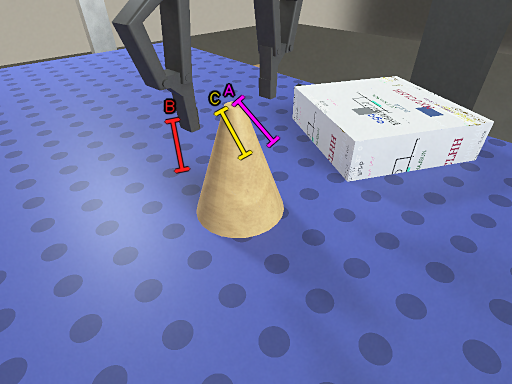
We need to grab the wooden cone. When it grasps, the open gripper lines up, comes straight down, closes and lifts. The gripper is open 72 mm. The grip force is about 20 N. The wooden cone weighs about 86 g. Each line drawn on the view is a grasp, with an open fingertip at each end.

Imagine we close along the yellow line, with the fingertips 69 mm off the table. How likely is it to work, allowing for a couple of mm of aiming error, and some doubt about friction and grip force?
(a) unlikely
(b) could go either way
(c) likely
c
